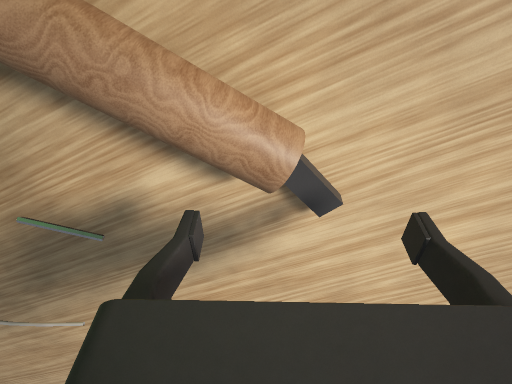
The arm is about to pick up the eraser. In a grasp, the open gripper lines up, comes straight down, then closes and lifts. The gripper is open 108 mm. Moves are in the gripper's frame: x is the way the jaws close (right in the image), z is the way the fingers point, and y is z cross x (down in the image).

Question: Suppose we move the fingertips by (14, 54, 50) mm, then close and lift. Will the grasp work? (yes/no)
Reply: no

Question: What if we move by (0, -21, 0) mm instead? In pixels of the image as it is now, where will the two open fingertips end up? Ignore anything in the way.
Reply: (196, 193) and (419, 195)

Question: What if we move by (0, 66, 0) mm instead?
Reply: (214, 292) and (376, 294)

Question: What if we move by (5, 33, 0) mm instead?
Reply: (217, 262) and (397, 264)

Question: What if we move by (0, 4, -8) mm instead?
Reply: (200, 239) and (409, 242)

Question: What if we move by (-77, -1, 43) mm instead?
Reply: (93, 173) and (260, 174)

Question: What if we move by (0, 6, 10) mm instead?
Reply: (206, 217) and (396, 219)

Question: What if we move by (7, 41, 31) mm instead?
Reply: (226, 232) and (382, 234)
